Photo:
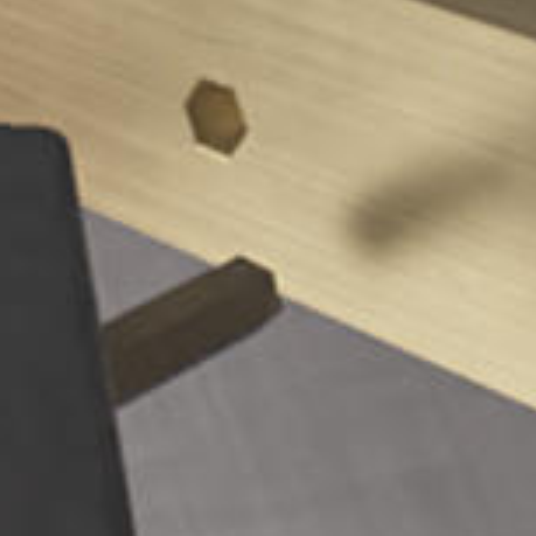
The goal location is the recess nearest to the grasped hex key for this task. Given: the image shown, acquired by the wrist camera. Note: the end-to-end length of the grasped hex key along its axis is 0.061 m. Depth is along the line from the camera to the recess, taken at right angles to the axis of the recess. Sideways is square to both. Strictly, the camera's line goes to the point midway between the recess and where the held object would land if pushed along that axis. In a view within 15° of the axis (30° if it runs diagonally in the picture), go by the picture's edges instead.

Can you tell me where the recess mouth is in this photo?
(214, 118)
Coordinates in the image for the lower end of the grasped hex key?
(251, 291)
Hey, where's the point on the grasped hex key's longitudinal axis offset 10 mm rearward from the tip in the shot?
(160, 339)
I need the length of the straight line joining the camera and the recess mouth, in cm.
16.3 cm
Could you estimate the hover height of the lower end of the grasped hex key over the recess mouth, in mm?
5
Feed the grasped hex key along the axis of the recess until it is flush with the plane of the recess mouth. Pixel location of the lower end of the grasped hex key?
(308, 266)
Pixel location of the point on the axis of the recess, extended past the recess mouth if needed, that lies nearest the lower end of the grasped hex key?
(156, 140)
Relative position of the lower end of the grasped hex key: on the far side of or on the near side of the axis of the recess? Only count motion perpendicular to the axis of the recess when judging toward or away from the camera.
near side
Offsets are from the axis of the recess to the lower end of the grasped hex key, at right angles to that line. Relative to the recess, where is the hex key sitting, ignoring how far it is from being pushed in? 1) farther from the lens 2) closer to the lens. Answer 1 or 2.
2
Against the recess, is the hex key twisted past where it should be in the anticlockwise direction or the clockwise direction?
clockwise
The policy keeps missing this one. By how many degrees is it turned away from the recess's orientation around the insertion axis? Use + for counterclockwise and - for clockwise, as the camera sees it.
-7°
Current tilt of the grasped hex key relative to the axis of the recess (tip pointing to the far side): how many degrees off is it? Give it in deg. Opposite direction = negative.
10
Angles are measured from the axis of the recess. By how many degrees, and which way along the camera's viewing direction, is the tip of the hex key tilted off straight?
10° away from the camera
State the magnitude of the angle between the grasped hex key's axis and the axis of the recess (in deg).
10
